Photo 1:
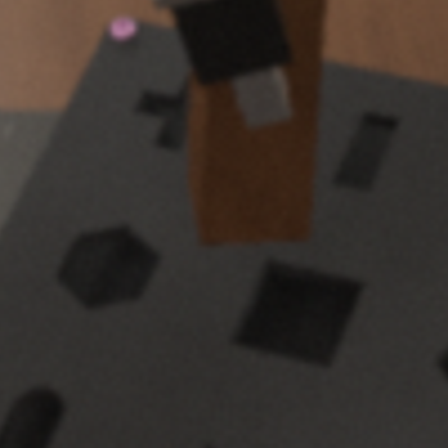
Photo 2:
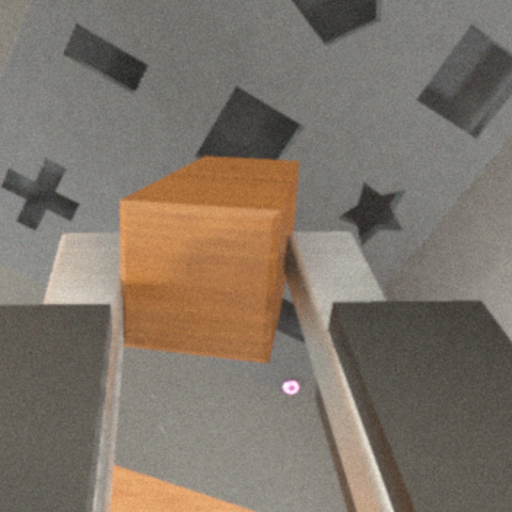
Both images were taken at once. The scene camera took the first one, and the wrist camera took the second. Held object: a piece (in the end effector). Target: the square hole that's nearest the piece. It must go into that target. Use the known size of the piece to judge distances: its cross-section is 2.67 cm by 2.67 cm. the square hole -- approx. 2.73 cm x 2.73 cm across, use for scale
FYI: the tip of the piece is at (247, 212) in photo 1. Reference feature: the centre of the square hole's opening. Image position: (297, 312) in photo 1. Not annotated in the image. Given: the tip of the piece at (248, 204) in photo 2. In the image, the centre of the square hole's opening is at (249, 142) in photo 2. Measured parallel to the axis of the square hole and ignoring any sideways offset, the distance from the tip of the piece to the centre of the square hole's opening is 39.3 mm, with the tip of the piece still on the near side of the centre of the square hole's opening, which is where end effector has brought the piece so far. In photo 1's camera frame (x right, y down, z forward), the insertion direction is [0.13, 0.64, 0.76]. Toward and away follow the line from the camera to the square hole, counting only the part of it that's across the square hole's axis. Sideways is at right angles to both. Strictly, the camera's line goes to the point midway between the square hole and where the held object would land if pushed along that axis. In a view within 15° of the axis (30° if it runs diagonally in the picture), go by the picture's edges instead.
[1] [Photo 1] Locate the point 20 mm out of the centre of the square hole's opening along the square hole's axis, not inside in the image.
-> (288, 266)
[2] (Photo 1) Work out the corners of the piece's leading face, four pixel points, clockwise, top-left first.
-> (192, 185), (289, 180), (304, 240), (204, 246)
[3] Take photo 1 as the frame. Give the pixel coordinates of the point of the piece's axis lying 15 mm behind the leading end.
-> (250, 163)
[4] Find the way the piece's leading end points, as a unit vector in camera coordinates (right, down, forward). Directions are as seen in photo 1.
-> [-0.04, 0.82, 0.57]
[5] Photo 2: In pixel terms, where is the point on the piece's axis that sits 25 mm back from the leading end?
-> (237, 221)
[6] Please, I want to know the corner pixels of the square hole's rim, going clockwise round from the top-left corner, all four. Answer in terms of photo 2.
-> (236, 85), (304, 126), (260, 193), (194, 156)
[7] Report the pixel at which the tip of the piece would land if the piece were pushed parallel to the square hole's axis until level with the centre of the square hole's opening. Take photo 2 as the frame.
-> (236, 163)
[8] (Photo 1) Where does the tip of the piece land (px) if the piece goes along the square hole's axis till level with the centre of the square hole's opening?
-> (265, 305)
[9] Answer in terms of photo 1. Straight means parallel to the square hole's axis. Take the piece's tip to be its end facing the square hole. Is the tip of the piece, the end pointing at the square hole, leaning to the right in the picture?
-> No
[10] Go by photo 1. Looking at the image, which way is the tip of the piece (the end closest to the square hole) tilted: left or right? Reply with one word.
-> left
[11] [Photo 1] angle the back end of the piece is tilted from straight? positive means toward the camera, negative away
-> -14°
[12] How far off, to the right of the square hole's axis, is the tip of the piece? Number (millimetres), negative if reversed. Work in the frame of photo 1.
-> -7.5
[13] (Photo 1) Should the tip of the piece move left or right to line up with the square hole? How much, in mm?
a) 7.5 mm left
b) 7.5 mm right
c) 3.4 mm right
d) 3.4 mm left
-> b
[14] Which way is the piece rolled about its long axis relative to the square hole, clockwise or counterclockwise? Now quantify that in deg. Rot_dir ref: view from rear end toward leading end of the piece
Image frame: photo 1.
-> counterclockwise, 29°
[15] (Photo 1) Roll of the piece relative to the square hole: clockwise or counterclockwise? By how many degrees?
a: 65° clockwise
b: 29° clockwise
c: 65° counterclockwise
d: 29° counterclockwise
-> d
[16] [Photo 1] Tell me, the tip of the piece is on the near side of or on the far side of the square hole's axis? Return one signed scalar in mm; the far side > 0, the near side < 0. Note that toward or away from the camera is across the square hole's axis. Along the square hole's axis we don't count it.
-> 4.0
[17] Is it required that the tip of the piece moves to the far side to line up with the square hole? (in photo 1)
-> no
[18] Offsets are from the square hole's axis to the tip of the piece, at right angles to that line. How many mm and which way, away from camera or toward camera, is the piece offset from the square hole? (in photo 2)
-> 5.4 mm away from the camera.
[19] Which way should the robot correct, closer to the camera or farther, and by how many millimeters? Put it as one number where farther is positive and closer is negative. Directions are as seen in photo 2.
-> -5.4 mm
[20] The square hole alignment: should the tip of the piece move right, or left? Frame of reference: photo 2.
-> right
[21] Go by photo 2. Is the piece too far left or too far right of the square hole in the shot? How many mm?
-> Left, 6.5 mm
